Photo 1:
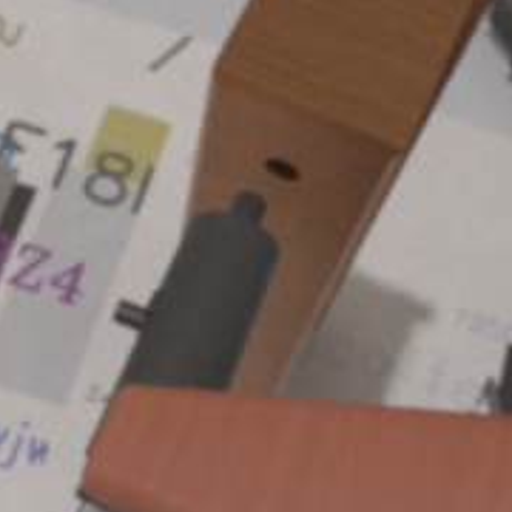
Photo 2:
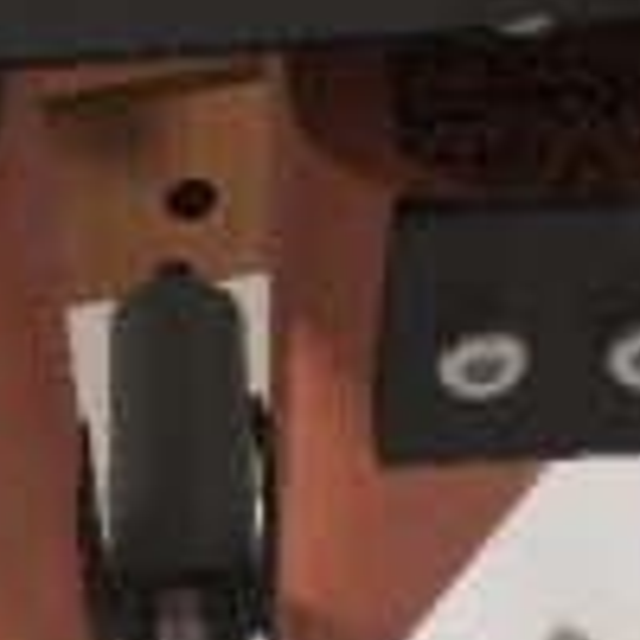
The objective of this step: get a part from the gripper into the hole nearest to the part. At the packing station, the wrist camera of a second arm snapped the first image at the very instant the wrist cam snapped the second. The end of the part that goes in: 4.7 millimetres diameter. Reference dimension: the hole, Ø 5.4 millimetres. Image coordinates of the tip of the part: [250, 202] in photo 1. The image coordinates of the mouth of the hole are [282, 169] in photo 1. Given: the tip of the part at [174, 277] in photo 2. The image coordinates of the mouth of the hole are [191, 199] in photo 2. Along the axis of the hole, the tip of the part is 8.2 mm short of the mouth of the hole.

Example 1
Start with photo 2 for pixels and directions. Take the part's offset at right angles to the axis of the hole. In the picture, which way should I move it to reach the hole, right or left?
right
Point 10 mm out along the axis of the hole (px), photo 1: [253, 228]
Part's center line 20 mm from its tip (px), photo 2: [179, 429]
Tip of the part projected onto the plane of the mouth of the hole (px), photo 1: [274, 153]
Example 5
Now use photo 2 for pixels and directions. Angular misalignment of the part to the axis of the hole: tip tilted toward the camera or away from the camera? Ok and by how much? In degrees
6 degrees away
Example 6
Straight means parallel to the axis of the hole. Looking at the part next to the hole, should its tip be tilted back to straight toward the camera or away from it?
Its tip should be tilted back toward the camera.
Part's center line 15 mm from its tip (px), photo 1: [213, 291]
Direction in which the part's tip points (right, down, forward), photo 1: [0.35, -0.75, 0.56]
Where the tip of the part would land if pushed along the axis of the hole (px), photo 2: [158, 218]
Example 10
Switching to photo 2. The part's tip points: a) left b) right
b
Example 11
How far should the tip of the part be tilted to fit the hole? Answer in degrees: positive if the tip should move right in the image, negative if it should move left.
-9°
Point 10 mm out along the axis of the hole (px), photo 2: [212, 271]
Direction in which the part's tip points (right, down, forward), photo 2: [-0.01, -0.80, 0.60]
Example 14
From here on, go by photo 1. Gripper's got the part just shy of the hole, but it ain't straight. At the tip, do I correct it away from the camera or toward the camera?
Toward
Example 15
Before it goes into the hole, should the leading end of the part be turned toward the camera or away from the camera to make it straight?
toward
